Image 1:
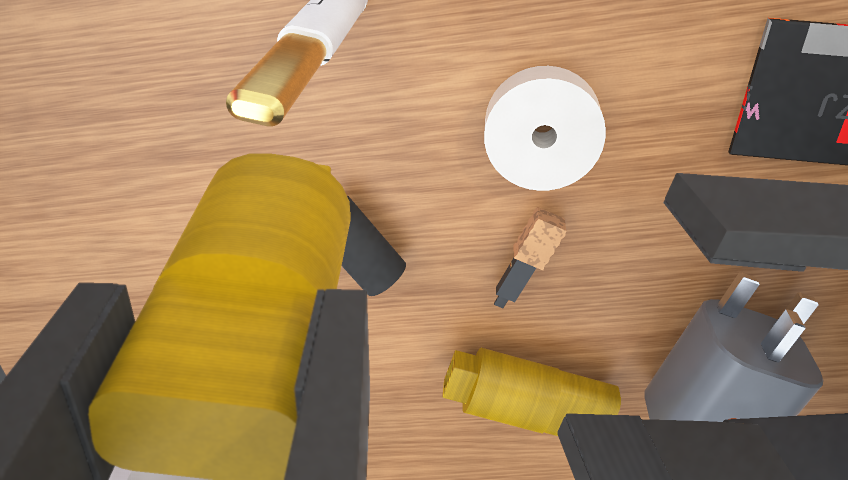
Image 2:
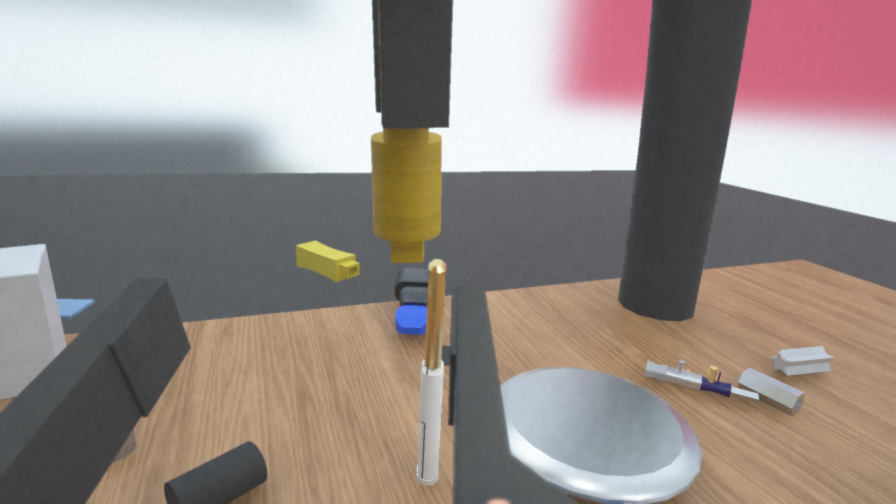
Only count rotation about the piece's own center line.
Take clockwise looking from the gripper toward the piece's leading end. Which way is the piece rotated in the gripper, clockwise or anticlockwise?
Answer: clockwise

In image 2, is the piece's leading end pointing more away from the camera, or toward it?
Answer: away
